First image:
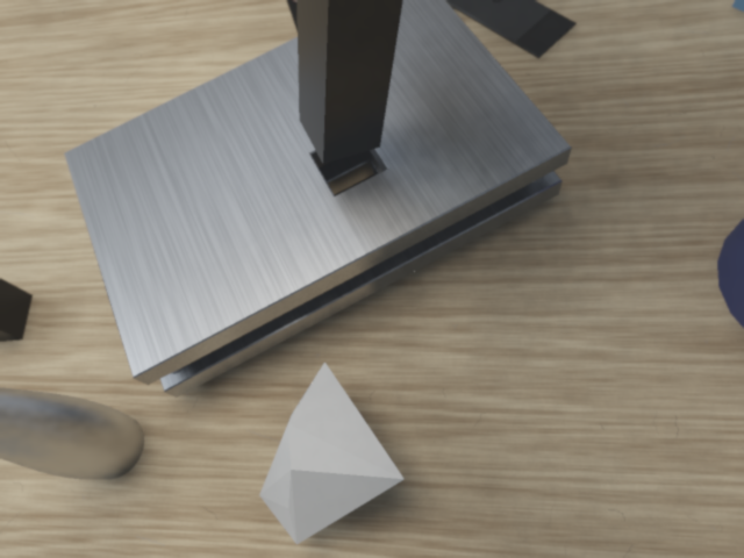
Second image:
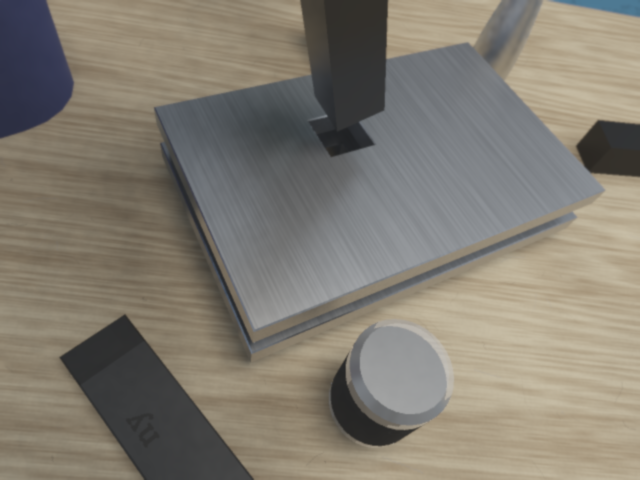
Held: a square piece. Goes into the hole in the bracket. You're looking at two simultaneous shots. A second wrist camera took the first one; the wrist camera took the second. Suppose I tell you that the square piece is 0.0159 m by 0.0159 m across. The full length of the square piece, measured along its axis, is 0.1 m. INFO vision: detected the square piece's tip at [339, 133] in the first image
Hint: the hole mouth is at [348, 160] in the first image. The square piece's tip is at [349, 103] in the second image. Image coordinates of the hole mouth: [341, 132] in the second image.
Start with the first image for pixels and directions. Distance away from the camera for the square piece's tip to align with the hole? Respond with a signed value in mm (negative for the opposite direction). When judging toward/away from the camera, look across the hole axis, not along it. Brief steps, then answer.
The first image: bottom at [339, 133], hole at [348, 160]
The second image: bottom at [349, 103], hole at [341, 132]
Let g be the gap along the axis, d the offset away from the first image's camera, and s the offset to the right in the first image
s ≈ 0.0 mm
In the first image it looks 7.2 mm out along the axis: 0.6 g + 0.8 d = 7.2
In the second image it looks 9.0 mm out along the axis: 0.72 g - 0.61 d - 0.32 s = 9.0
Solving: g = 12.3 mm, d = -0.2 mm
Final answer: 0.2

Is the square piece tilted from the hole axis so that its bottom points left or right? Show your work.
Bottom at [339, 133]
30 mm back along its center line: [346, 31]
If it were straight, that would be at [310, 43]
The difference has a component of 38.1 px right
At about 4.74 px/mm, that's 38.1 / 4.74 = 8.0 mm
Its back end leans asin(8.0 / 30) = 15° that way, so its bottom points left
Final answer: left

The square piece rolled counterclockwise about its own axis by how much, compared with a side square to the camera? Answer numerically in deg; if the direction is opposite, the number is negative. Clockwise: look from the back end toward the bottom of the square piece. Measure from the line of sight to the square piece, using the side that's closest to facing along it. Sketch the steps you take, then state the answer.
Across its bottom, its midline runs from [310, 141] to [367, 125]
Square to the camera, that would run from [308, 130] to [370, 136]
So it's rolled about 26° counterclockwise
Final answer: 26

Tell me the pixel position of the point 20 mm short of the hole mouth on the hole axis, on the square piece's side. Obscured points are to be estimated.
[332, 113]

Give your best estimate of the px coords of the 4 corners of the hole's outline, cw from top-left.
[310, 153], [361, 127], [387, 168], [334, 195]

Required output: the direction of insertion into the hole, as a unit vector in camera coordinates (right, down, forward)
[0.15, 0.40, 0.91]

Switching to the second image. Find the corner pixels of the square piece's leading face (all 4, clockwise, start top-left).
[314, 95], [360, 76], [384, 110], [337, 131]

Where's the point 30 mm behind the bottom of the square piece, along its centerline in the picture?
[343, 20]

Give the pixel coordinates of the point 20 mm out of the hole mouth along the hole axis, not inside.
[354, 83]

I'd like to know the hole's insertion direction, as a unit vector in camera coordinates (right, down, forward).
[-0.15, 0.53, 0.83]

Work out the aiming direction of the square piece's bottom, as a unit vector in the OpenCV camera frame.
[0.10, 0.44, 0.89]

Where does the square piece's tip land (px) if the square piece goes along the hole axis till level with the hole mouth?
[341, 131]

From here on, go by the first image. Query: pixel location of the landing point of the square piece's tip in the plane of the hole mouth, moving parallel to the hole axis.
[348, 161]
